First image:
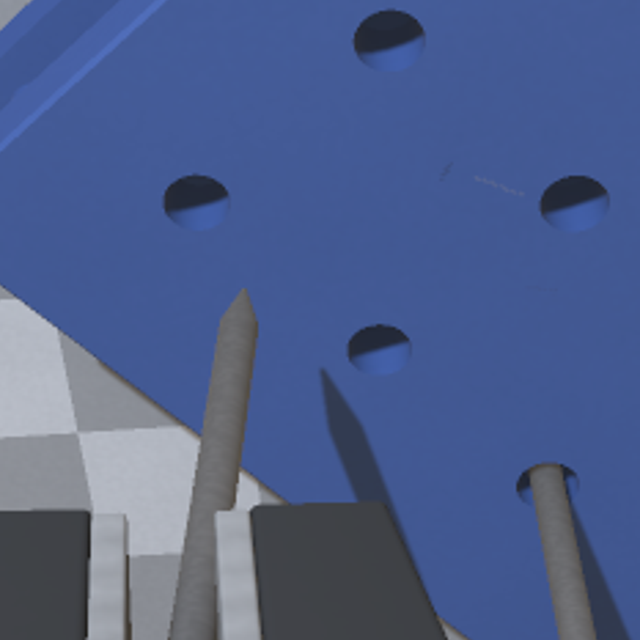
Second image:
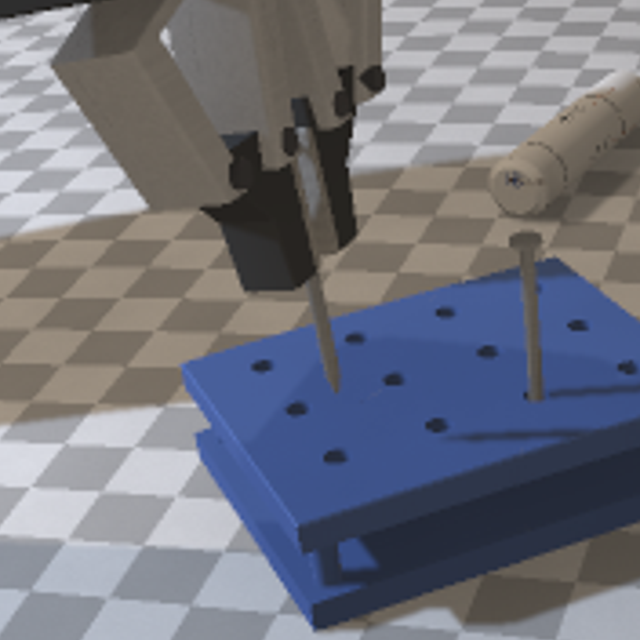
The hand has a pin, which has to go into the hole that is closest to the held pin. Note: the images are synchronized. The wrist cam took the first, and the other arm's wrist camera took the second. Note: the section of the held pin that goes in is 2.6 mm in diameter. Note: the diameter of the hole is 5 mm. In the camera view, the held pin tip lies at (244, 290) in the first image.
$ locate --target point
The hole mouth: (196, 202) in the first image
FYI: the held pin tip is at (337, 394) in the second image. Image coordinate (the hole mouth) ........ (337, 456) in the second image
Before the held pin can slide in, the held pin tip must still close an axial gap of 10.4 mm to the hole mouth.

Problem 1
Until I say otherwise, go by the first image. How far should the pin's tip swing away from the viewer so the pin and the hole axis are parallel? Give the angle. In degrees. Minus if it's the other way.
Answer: -1

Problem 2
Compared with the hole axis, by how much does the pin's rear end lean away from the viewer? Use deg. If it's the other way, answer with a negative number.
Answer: -1

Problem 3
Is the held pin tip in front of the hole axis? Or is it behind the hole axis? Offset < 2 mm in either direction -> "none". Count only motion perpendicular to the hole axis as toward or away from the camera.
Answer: none

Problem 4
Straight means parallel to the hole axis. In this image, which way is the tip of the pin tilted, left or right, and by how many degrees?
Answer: Right, 5 degrees

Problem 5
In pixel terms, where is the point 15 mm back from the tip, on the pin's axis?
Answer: (222, 438)

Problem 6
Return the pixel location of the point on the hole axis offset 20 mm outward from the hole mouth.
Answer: (187, 384)

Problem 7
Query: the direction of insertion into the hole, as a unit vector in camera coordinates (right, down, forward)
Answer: [0.06, -0.48, 0.87]

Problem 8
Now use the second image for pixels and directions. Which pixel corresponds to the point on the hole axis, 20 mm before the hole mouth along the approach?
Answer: (322, 356)

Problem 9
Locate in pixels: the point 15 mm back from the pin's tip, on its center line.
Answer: (321, 321)

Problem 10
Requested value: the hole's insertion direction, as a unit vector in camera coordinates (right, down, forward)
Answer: [0.11, 0.74, 0.66]

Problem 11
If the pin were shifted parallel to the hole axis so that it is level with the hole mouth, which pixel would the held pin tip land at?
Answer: (344, 445)

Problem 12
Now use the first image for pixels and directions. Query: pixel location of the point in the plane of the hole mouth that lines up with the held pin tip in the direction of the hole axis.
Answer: (245, 202)
